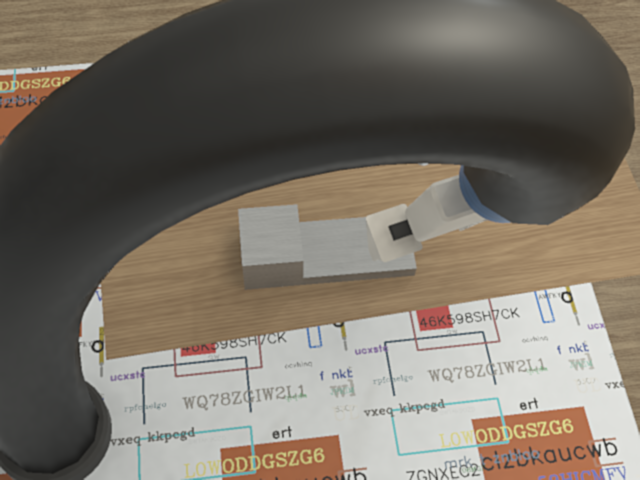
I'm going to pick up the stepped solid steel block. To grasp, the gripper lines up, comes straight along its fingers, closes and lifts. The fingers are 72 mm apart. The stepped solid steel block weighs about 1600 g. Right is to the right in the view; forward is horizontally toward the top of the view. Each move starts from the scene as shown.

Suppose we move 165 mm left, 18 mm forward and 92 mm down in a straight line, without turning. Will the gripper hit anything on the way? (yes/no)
yes

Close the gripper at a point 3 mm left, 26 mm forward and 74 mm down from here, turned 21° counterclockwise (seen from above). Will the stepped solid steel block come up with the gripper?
No.
